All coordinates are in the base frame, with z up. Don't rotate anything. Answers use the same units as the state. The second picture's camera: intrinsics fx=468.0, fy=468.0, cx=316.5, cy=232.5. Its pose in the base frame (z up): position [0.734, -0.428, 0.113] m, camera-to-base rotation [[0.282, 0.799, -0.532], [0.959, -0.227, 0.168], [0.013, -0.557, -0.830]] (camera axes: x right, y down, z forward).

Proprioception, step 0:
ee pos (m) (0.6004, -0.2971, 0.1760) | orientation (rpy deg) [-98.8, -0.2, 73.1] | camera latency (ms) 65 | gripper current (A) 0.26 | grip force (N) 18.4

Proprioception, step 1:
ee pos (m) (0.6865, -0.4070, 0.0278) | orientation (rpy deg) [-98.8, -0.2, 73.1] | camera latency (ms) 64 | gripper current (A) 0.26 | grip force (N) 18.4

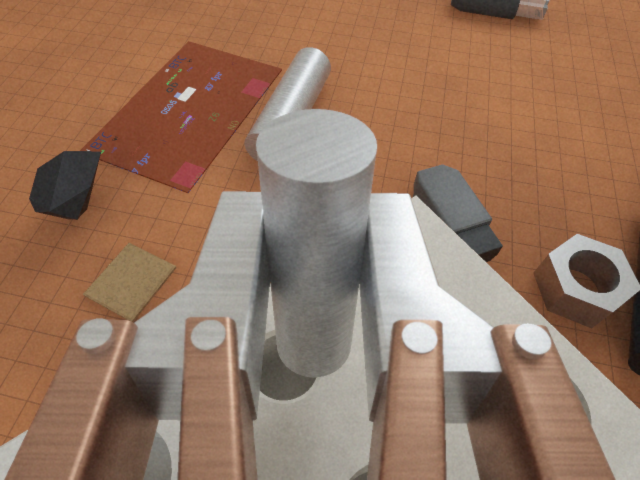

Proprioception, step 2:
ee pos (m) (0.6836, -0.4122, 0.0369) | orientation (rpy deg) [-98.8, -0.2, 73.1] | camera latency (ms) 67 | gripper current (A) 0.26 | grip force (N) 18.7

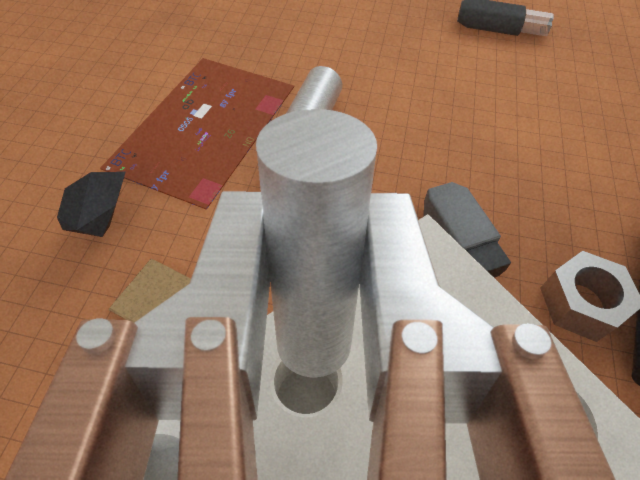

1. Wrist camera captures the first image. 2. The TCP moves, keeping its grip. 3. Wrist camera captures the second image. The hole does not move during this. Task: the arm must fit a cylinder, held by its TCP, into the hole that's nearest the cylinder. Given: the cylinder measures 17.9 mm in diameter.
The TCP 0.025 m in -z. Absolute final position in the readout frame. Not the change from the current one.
(0.6836, -0.4122, 0.0119)

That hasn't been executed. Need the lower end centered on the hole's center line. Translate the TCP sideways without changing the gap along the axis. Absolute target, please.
(0.6839, -0.4144, 0.0369)
